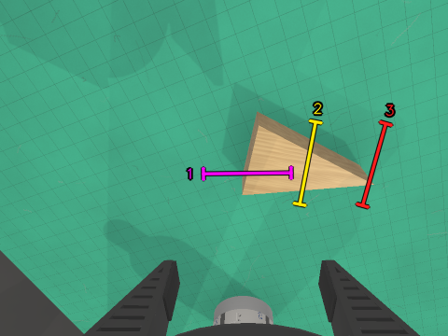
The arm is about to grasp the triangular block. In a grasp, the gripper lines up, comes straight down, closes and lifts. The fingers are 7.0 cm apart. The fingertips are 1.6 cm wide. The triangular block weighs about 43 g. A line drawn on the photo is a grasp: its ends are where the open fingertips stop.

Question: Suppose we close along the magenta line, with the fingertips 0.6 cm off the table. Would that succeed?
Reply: No
